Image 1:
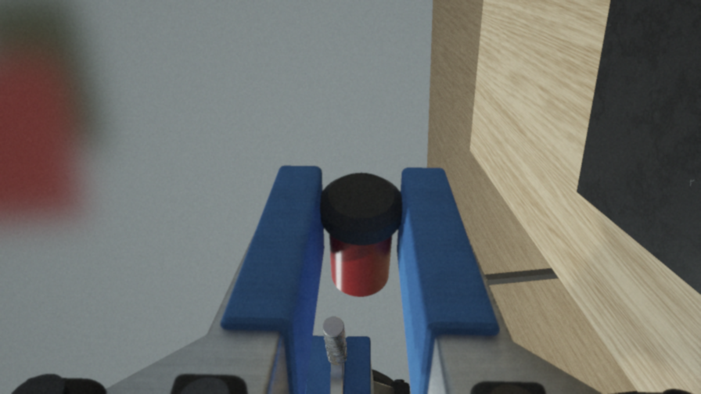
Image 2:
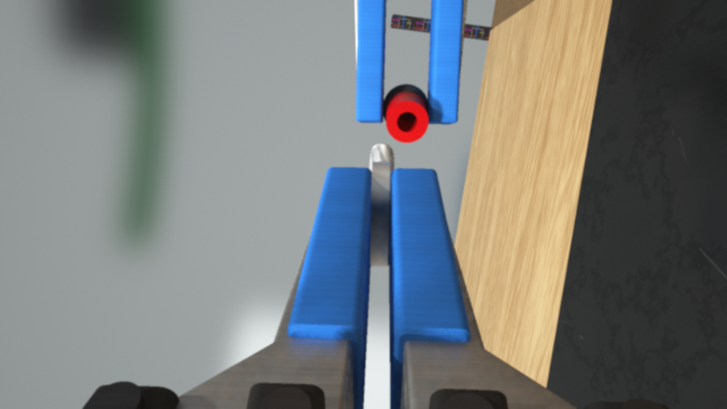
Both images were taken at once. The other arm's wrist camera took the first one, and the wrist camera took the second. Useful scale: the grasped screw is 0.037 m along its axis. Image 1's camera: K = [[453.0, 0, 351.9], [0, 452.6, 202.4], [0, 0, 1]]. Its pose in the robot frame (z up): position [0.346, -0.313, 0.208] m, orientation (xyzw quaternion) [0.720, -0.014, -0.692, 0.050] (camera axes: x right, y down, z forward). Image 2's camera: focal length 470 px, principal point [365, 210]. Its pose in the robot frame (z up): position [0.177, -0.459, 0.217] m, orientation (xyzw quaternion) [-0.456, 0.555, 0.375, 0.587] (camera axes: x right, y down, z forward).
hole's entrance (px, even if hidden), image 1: [360, 272]
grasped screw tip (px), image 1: [333, 326]
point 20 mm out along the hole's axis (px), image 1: [359, 320]
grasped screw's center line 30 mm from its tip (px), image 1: [338, 364]
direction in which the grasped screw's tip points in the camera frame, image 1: [-0.02, -0.62, -0.78]
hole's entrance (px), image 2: [407, 122]
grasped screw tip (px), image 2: [382, 153]
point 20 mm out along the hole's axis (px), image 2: [409, 139]
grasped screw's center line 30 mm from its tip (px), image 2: [380, 215]
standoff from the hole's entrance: 26.6 mm
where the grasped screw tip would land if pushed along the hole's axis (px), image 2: [384, 128]
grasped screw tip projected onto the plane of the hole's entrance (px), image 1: [329, 264]

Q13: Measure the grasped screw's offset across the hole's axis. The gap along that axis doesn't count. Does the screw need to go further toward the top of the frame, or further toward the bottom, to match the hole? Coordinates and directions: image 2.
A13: Further toward the top

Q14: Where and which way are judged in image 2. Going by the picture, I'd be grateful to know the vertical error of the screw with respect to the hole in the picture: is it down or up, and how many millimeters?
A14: Down, 1.9 mm

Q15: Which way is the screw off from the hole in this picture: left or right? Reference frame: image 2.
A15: left

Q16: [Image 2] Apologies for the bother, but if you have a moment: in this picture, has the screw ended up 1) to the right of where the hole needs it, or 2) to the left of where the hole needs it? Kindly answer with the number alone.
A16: 2

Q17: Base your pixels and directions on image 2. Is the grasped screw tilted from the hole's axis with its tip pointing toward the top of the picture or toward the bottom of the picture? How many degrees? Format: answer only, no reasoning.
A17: up, 7°

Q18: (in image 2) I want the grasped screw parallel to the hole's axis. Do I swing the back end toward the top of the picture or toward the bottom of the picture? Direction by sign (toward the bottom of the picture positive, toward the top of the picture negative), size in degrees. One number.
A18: -7

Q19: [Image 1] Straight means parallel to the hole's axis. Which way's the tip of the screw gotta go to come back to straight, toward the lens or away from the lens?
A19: Away

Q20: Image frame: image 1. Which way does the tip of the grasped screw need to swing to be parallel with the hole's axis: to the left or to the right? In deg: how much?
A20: right, 1°

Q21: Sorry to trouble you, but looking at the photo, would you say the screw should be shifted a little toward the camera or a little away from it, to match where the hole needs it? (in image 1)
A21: toward
